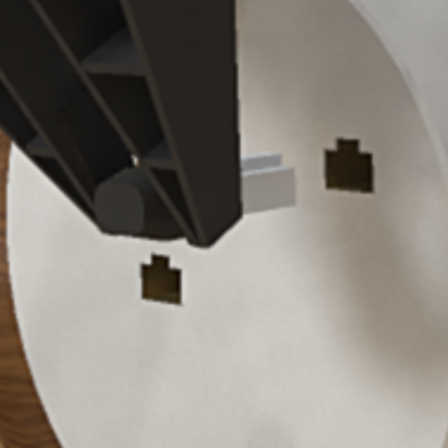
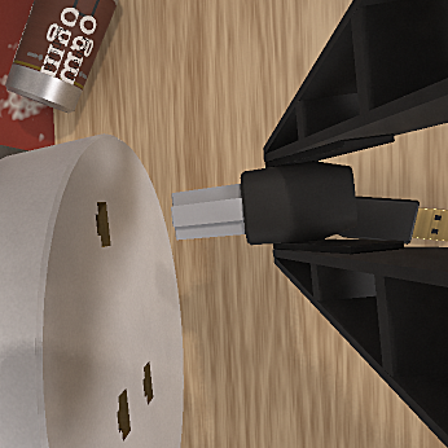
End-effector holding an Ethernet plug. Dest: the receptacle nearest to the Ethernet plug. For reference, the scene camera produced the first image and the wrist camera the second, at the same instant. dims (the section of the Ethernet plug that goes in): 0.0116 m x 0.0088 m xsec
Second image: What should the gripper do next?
It's lined up and straight, so guide it straight in.
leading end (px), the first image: x=273, y=183
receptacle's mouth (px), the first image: x=348, y=171
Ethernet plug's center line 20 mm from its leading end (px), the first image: x=186, y=198
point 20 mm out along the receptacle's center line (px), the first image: x=268, y=184
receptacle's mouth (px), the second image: x=104, y=224
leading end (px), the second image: x=176, y=216
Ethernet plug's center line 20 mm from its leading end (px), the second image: x=270, y=205
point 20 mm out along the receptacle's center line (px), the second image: x=181, y=215
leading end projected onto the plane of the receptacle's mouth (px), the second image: x=104, y=224
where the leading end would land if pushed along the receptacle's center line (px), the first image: x=348, y=171
